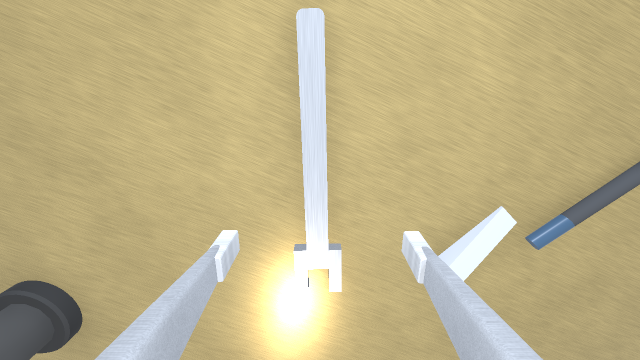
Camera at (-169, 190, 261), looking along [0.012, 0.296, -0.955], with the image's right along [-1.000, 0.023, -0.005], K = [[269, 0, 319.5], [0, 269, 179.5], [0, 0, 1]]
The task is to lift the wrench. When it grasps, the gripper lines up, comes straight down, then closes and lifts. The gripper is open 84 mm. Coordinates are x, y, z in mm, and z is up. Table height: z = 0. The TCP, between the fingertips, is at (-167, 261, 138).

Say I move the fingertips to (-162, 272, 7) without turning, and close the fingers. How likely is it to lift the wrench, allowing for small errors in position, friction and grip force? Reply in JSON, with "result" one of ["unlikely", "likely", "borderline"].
{"result": "likely"}

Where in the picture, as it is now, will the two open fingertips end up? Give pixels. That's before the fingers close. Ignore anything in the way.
(274, 182) and (358, 183)

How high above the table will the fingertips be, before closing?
7 mm
